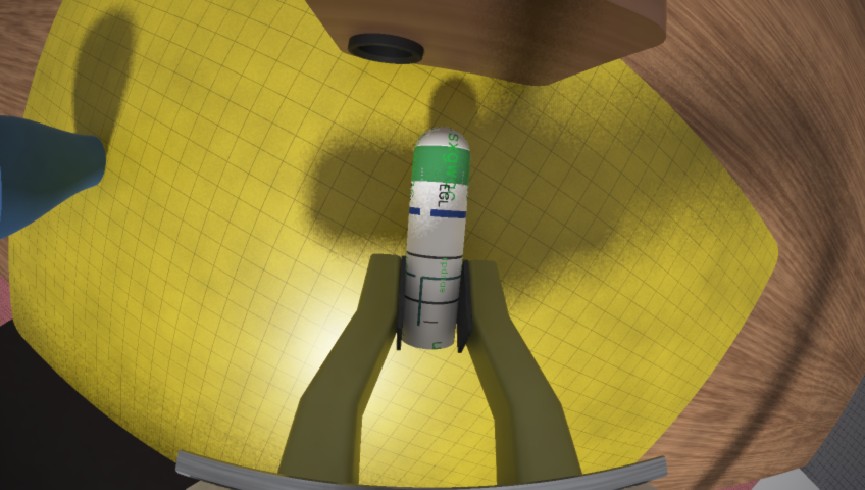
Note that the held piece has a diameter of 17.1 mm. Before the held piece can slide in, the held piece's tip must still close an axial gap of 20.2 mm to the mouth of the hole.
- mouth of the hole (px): (384, 55)
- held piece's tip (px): (444, 127)
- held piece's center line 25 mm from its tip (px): (437, 209)
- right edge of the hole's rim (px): (412, 58)
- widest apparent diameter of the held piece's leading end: 11 px
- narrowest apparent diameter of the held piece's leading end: 2 px
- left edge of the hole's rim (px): (356, 52)
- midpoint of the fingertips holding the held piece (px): (432, 273)
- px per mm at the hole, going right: 3.3
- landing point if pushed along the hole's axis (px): (454, 64)
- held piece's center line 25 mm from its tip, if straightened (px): (431, 208)
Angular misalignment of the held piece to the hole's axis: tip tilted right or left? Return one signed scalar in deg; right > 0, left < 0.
-4
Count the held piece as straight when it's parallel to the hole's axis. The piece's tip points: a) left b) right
a
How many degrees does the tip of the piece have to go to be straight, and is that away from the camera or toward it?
8°, toward the camera
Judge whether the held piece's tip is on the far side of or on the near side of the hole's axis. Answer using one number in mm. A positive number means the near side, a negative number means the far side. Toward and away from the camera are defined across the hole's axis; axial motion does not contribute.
1.6
